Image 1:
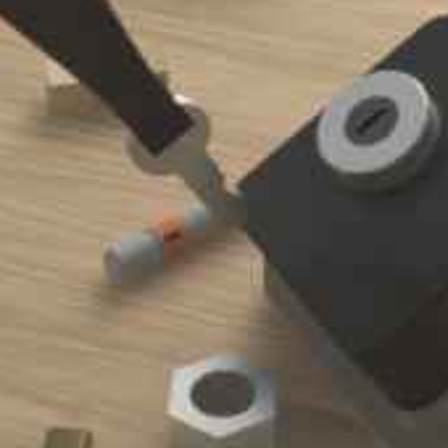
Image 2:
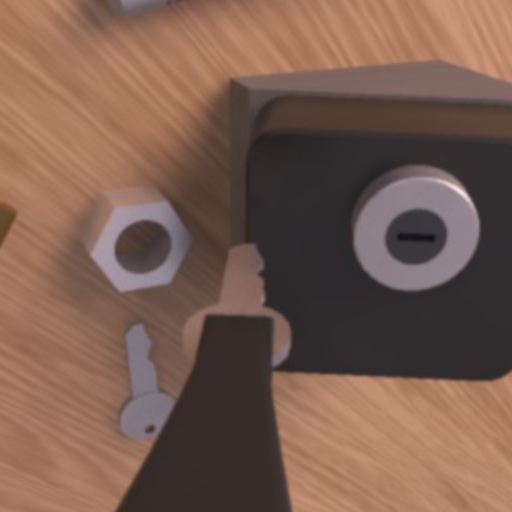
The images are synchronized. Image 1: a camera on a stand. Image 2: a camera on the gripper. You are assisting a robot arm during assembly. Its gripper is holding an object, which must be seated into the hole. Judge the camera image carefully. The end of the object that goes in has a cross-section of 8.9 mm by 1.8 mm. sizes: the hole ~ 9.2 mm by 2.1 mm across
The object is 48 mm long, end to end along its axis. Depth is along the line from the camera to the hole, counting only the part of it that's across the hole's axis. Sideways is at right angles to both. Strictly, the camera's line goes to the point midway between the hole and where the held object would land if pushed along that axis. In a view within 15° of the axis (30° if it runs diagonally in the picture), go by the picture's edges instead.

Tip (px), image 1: (243, 220)
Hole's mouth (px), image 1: (371, 121)
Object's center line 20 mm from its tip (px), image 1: (205, 177)
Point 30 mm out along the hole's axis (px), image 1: (318, 53)
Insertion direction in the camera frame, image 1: [0.36, 0.52, 0.78]
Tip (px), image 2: (249, 247)
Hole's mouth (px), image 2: (416, 237)
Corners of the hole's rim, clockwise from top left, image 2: (397, 232), (435, 234), (434, 242), (396, 240)
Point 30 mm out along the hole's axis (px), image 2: (435, 302)
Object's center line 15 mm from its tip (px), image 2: (245, 278)
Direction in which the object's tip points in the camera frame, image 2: [0.02, -0.53, 0.85]
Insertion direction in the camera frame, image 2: [0.03, -0.53, 0.85]
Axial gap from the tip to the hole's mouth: 5 mm
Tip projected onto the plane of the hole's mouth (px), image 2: (251, 238)
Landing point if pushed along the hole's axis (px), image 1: (252, 230)
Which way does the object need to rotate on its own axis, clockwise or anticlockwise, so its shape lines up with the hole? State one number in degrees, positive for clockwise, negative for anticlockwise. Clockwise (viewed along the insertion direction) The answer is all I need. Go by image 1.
0
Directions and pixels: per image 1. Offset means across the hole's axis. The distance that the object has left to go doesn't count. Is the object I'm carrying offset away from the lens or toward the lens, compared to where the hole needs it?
It's offset toward the lens.
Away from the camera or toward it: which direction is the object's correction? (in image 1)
Away from the camera.
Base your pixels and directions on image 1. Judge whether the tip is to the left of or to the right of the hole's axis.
Left
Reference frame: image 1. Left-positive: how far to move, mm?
-39 mm
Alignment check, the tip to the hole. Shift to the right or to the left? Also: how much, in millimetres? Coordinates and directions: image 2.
39 mm right
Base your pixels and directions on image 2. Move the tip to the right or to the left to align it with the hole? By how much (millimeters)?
39 mm right
